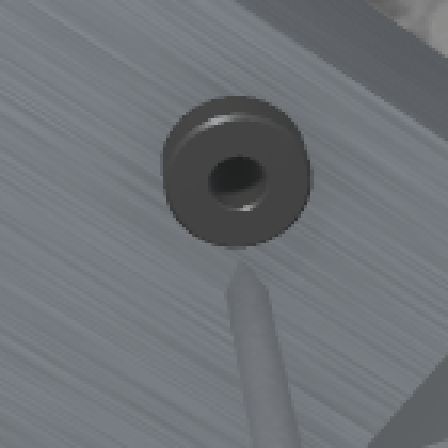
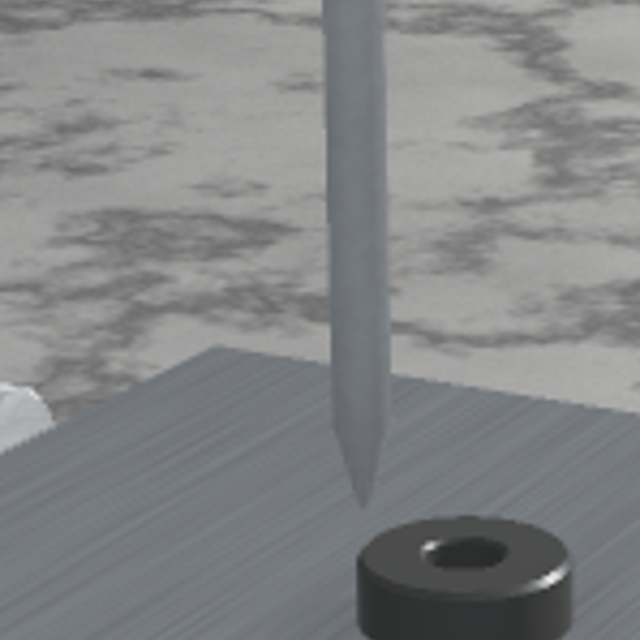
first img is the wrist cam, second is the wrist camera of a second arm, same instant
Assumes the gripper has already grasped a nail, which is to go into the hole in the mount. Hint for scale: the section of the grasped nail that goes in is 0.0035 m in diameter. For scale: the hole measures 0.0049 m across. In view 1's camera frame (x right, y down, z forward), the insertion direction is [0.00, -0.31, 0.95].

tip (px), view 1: (240, 263)
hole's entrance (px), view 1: (238, 184)
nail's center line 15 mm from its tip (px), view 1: (259, 360)
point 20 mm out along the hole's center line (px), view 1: (264, 305)
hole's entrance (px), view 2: (464, 552)
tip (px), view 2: (363, 507)
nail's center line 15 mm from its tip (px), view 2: (358, 262)
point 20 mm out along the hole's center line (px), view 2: (461, 227)
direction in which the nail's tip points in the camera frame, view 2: [0.01, 0.97, 0.24]
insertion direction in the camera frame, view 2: [0.01, 0.97, 0.24]
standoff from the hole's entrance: 3 mm
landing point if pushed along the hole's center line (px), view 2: (364, 558)
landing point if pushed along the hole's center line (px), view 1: (237, 245)
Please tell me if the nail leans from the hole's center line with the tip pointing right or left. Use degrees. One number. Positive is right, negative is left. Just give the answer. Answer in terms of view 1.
0.0
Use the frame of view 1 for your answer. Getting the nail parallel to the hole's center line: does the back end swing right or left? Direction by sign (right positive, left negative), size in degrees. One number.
0.0
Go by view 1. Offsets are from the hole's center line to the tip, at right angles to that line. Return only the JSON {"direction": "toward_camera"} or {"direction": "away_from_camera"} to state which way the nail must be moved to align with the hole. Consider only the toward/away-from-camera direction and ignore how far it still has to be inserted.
{"direction": "toward_camera"}
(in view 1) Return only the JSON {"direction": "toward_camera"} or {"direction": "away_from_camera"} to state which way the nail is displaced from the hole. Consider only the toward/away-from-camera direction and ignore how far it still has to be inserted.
{"direction": "away_from_camera"}
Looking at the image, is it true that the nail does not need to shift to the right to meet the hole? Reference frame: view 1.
No
